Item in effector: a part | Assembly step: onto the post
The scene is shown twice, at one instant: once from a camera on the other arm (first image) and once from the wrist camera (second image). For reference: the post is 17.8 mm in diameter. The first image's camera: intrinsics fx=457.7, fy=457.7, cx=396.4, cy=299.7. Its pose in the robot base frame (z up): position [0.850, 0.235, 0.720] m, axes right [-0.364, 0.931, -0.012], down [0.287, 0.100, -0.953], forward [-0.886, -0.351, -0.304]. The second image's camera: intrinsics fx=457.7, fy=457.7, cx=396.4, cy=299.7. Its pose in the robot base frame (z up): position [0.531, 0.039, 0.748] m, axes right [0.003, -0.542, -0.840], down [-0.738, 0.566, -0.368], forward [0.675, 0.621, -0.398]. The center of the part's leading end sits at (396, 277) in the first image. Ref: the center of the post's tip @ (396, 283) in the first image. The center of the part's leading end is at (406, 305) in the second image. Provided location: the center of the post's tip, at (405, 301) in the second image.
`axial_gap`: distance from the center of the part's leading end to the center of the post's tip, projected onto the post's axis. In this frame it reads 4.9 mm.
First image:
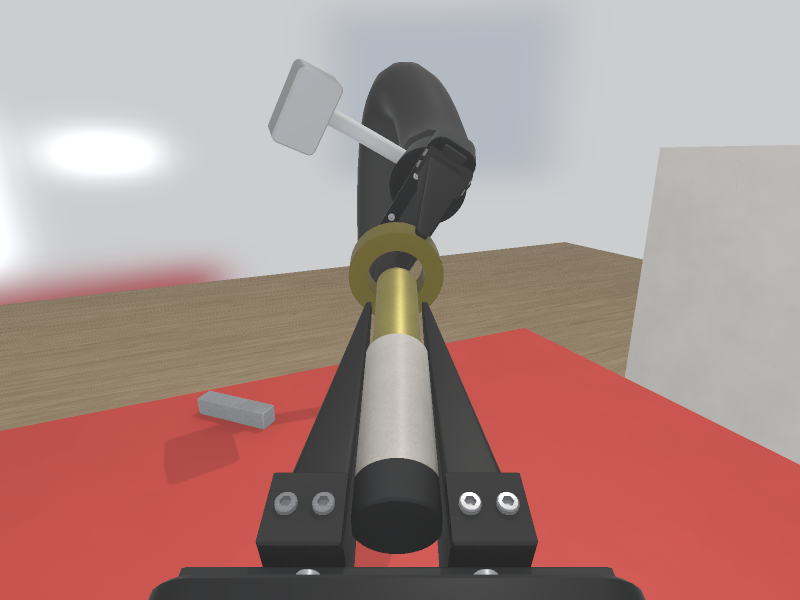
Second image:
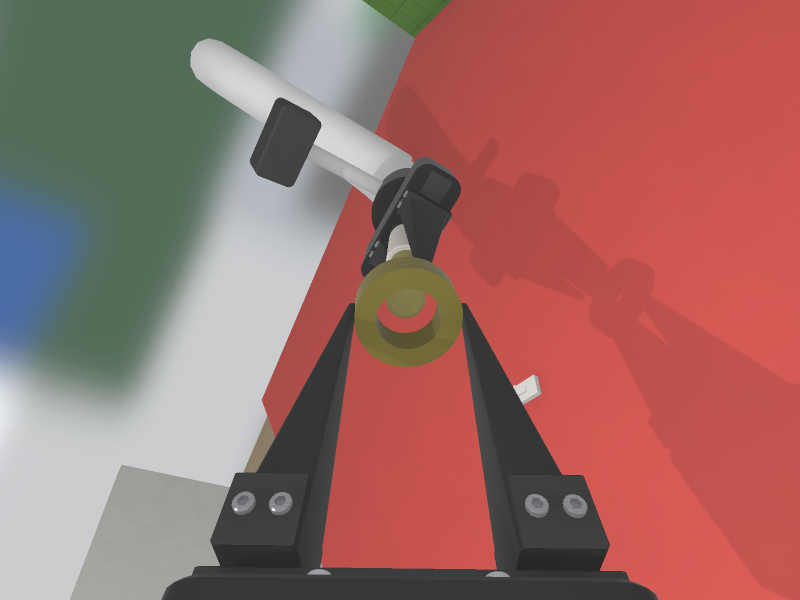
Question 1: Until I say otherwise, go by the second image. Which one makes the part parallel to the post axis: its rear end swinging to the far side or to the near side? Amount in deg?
0 degrees
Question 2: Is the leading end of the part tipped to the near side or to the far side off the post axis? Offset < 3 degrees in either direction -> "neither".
neither
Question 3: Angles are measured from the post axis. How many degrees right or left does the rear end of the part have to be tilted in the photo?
5° left.
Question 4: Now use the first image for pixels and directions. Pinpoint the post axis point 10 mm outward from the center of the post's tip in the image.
(396, 272)
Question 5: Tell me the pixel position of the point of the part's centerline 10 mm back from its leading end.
(395, 269)
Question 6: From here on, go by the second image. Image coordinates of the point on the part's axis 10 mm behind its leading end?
(408, 315)
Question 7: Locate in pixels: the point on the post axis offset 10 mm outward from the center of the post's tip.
(405, 310)
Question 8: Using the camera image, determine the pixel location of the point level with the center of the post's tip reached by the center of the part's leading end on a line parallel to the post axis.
(406, 301)
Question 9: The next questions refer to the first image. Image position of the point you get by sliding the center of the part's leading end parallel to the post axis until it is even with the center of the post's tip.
(396, 283)
